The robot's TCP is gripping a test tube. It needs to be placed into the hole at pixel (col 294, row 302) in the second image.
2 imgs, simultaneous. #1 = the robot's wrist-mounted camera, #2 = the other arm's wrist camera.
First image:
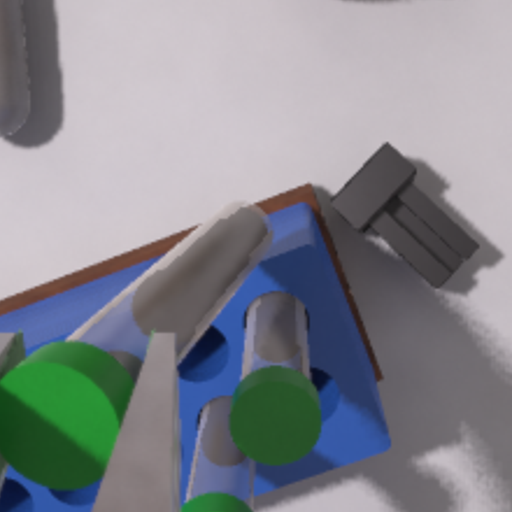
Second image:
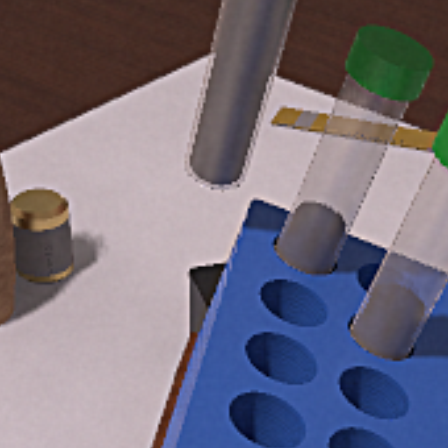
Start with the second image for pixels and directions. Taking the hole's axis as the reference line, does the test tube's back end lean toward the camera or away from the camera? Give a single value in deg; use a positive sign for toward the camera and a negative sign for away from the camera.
10.8

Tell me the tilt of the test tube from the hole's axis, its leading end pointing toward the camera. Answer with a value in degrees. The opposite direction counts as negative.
-10.8

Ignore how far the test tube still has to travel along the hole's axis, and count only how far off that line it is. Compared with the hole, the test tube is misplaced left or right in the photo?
Left

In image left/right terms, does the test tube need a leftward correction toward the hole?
No

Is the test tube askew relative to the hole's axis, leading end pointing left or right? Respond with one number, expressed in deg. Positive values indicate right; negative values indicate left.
3.5

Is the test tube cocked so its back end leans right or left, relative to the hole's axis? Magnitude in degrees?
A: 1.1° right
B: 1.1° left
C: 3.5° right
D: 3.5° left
D

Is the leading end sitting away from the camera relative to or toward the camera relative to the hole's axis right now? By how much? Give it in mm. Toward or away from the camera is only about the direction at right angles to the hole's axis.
Away, 26.3 mm

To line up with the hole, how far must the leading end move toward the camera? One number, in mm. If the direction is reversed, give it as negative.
26.3
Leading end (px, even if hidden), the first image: [242, 231]
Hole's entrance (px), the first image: [196, 352]
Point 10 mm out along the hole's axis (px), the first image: [193, 365]
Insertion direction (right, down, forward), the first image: [0.00, -0.30, 0.95]
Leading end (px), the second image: [214, 170]
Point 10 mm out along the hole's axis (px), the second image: [307, 273]
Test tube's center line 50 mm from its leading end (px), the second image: [255, 17]
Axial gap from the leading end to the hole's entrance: 12.6 mm
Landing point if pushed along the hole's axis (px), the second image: [201, 207]
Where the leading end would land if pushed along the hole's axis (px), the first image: [244, 220]
